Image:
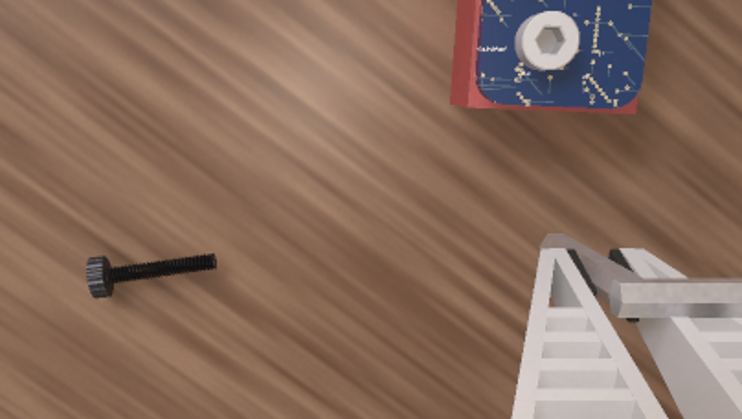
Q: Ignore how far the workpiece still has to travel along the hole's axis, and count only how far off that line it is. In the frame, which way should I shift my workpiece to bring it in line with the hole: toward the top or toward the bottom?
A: top

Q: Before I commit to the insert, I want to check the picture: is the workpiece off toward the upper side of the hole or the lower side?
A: It's off toward the lower side in the picture.

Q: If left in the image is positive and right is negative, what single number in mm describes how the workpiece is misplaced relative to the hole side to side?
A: +6 mm

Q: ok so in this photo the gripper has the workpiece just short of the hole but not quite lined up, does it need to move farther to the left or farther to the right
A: farther to the right
